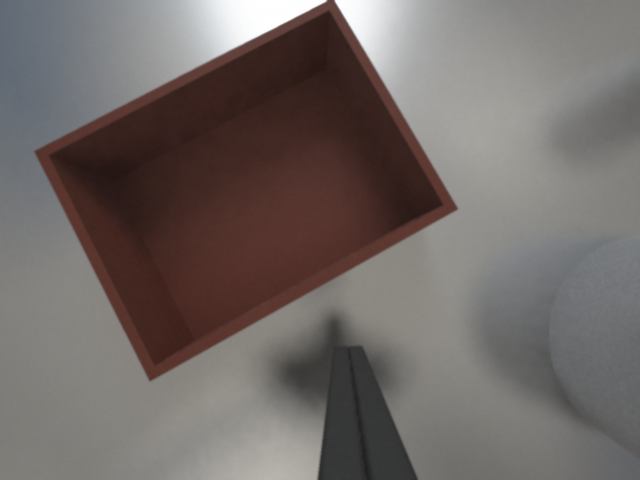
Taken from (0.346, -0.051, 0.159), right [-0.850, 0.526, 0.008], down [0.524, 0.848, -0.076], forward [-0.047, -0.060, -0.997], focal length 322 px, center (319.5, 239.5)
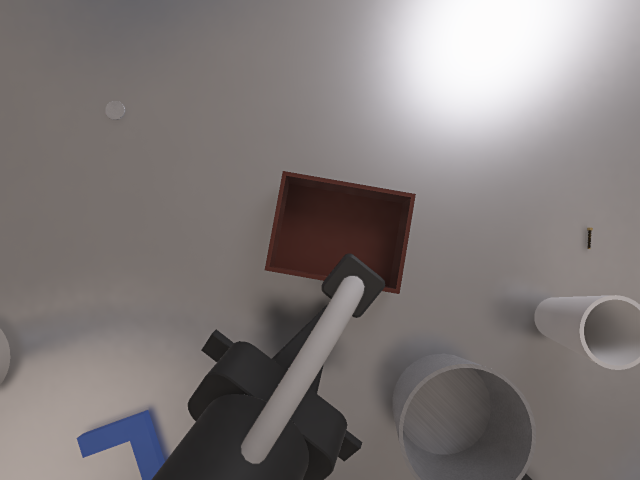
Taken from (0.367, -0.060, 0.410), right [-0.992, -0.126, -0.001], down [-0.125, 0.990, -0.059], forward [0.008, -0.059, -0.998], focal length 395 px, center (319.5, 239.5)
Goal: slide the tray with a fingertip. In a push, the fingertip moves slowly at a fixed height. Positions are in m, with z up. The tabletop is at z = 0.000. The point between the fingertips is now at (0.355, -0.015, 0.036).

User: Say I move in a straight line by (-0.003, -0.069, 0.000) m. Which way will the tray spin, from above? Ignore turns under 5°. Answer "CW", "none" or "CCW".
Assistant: none
